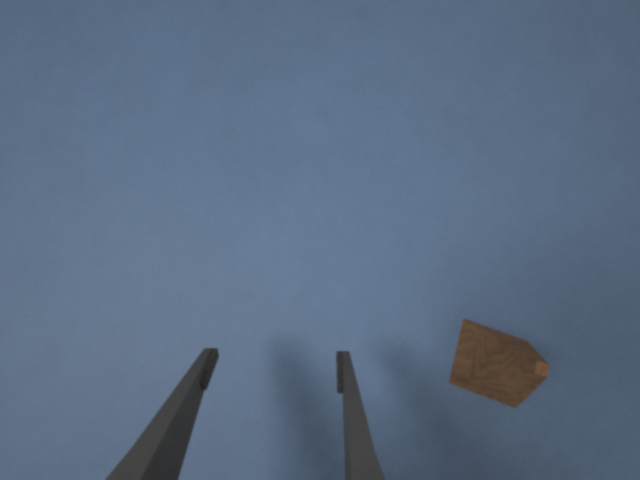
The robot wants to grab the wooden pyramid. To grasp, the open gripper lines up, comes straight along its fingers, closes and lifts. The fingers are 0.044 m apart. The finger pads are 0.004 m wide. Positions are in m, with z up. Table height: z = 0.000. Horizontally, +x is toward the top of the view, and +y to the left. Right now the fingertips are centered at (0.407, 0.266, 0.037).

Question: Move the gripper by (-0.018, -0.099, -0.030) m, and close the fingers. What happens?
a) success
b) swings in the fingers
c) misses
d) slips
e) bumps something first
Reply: d

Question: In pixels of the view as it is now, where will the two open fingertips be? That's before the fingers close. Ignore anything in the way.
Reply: (456, 392) and (556, 394)

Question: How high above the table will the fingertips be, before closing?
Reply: 0.007 m

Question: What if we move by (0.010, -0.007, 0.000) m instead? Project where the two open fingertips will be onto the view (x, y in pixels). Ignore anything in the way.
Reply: (238, 323) and (353, 325)
